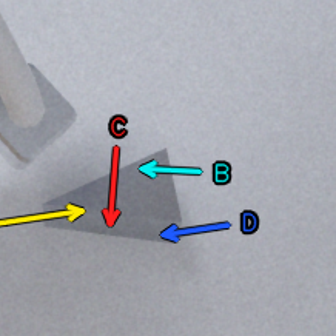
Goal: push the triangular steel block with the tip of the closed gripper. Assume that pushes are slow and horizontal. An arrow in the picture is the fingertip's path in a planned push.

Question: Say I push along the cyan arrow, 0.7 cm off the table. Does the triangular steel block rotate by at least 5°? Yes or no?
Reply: Yes
